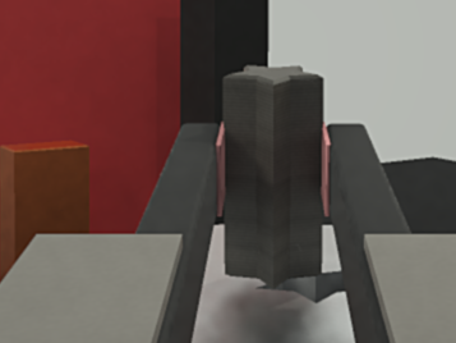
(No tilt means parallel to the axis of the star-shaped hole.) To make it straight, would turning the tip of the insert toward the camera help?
Yes

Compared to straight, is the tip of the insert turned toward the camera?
No

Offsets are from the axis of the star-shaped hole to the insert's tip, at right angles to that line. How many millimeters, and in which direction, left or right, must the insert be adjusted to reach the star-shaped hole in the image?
8.7 mm, right
